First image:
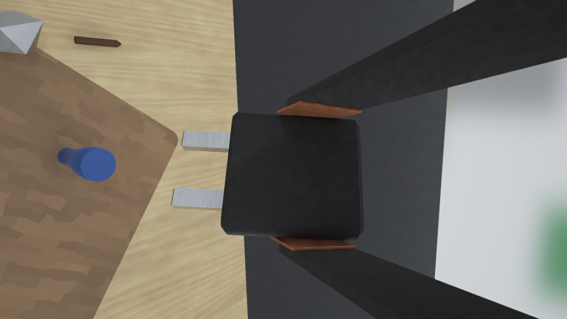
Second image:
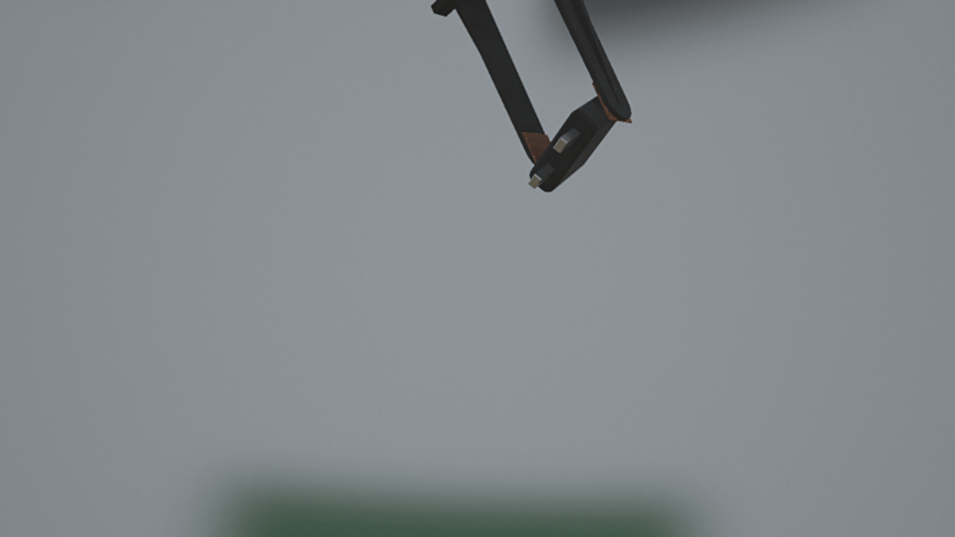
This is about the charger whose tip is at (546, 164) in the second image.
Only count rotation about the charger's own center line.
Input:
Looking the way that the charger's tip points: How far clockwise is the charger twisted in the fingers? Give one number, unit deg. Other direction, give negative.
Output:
19
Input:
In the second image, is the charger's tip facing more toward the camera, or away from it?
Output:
Toward
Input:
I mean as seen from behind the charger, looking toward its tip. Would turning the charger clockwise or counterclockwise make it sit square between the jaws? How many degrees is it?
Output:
19 degrees counterclockwise
